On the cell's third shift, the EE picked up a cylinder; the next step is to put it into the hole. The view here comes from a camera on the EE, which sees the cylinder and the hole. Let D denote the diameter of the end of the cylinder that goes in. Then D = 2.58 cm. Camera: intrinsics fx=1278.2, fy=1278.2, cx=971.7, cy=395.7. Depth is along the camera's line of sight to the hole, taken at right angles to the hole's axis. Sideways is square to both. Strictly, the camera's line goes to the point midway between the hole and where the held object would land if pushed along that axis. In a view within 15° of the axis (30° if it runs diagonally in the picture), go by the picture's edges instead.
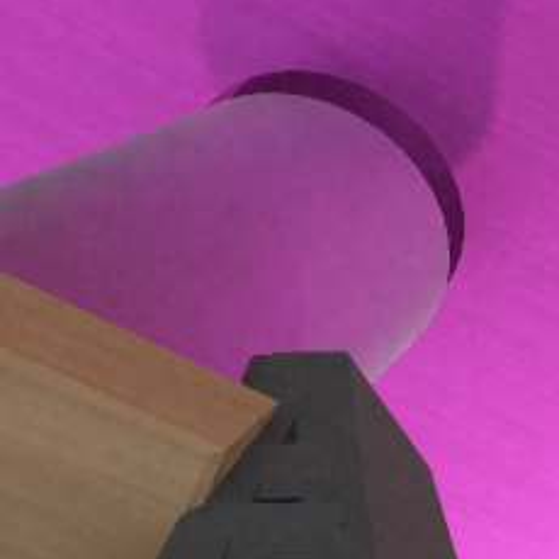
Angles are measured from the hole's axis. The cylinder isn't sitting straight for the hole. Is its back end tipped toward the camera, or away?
Toward

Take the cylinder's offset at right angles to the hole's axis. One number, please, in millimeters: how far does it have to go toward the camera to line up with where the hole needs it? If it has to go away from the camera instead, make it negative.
-1.7 mm

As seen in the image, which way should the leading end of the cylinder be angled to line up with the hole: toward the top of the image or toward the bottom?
top
